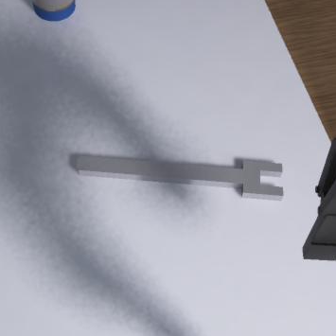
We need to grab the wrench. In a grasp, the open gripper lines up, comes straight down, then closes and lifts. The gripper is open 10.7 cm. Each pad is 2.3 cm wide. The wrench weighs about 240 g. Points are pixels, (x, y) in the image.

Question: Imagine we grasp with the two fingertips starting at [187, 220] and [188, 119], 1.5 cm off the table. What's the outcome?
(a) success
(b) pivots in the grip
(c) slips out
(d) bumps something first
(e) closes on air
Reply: e
